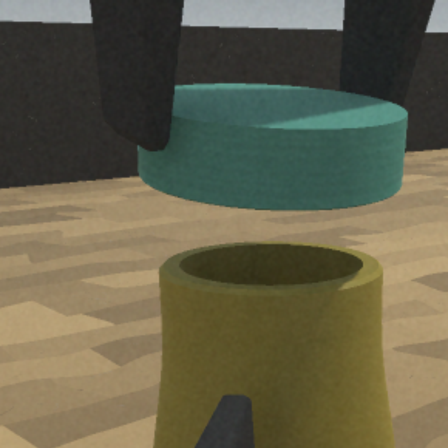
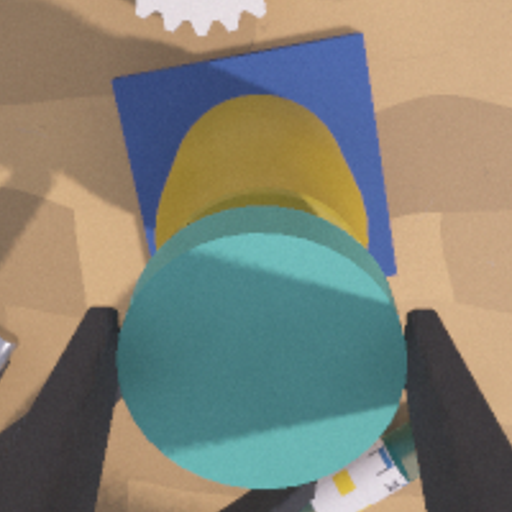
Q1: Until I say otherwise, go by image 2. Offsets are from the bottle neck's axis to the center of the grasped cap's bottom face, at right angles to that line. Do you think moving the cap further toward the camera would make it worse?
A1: No
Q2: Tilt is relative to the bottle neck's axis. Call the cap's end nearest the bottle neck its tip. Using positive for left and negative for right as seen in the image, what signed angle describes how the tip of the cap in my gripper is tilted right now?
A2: -2°
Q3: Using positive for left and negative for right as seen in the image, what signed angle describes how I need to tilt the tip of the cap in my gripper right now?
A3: 2°
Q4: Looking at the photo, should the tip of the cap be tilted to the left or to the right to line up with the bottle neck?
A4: To the left.
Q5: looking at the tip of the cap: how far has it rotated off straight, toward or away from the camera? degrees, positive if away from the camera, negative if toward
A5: -5°
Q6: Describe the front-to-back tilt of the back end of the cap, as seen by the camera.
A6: Leaning away from the camera
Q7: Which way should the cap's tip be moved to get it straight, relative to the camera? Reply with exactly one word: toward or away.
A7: away
